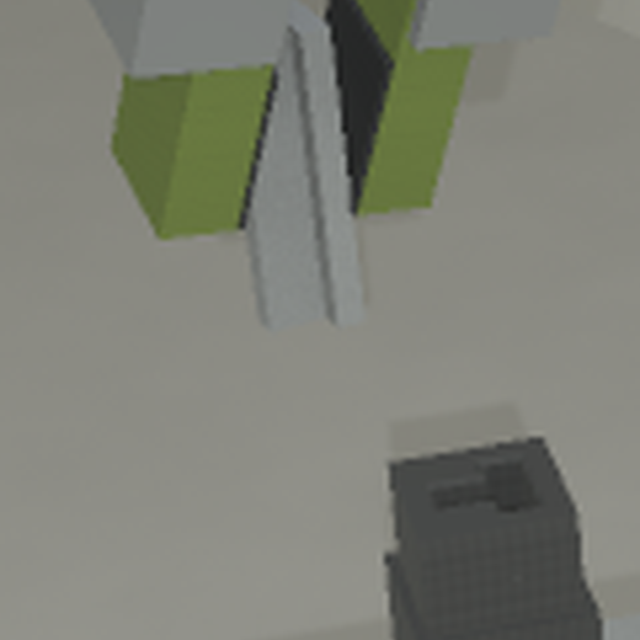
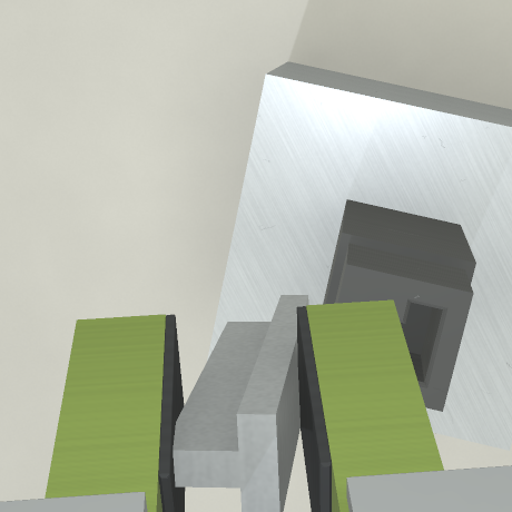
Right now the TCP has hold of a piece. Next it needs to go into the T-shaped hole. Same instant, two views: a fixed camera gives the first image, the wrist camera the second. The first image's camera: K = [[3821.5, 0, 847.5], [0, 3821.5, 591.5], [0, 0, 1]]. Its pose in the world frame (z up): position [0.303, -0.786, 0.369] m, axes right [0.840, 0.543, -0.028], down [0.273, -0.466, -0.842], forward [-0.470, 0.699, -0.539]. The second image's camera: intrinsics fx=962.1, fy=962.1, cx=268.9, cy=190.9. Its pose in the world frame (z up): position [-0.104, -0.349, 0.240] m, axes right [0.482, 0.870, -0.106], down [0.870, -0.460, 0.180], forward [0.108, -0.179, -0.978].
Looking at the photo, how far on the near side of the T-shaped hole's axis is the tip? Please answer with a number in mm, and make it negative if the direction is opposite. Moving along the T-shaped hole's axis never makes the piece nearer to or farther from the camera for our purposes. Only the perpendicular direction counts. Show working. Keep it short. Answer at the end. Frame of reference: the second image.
The second image: tip at [268, 335], T-shaped hole at [395, 338]
The first image: tip at [305, 315], T-shaped hole at [482, 488]
Let g be the gap along the axis, d the offset away from the second image's camera, and s the offset to the right in the second image
s ≈ -23.5 mm
In the second image it looks -1.6 mm out along the axis: 0.33 g + 0.93 d + 0.17 s = -1.6
In the first image it looks 29.6 mm out along the axis: 0.86 g - 0.49 d + 0.14 s = 29.6
Solving: g = 33.0 mm, d = -9.1 mm
Final answer: 9.1

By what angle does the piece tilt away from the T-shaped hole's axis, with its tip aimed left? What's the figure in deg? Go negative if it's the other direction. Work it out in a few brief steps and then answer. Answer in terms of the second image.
Tip at [268, 335]
50 mm back along its center line: [220, 468]
If it were straight, that would be at [224, 469]
The difference has a component of 4.4 px left
At about 8.2 px/mm, that's 4.4 / 8.2 = 0.5 mm
Its rear end leans asin(0.5 / 50) = 1° that way, so its tip points right
Final answer: -1

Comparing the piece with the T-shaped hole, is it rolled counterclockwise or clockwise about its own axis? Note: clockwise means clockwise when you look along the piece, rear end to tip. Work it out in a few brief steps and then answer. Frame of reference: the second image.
Across its tip, its midline runs from [228, 335] to [309, 334]
Matched to the T-shaped hole, that would run from [228, 325] to [309, 344]
So it's rolled about 14° counterclockwise
Final answer: counterclockwise
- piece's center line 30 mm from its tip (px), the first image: [283, 143]
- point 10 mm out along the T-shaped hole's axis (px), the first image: [477, 434]
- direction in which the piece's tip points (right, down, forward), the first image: [0.04, 0.84, 0.54]
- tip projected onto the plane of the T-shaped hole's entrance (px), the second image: [285, 282]
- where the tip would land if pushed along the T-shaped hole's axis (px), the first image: [327, 494]
